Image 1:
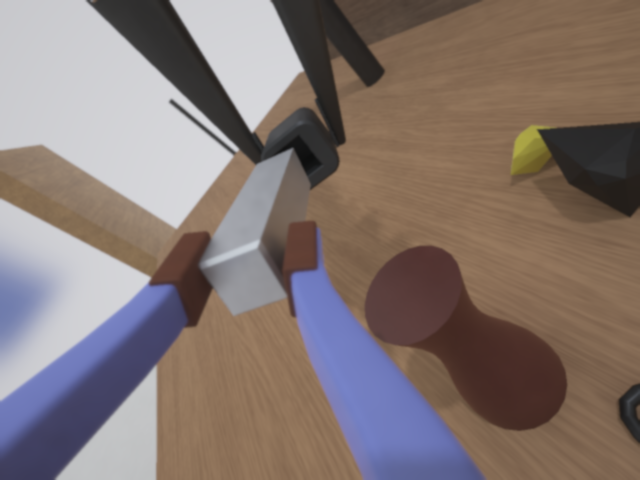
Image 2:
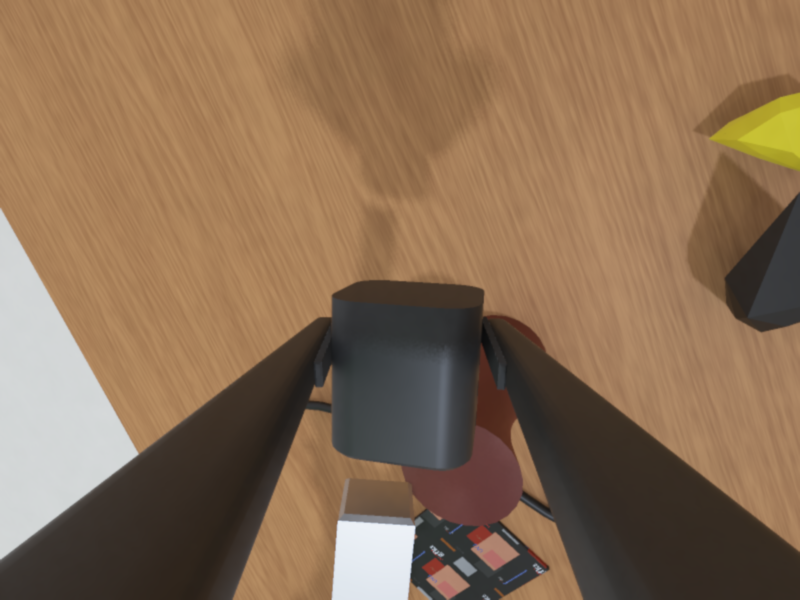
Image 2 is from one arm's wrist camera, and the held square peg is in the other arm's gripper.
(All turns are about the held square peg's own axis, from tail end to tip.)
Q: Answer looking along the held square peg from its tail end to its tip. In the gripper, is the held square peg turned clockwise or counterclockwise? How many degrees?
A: Counterclockwise, 18°
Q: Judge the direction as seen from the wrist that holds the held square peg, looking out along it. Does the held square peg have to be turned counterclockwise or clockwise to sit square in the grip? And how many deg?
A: Clockwise, 18°
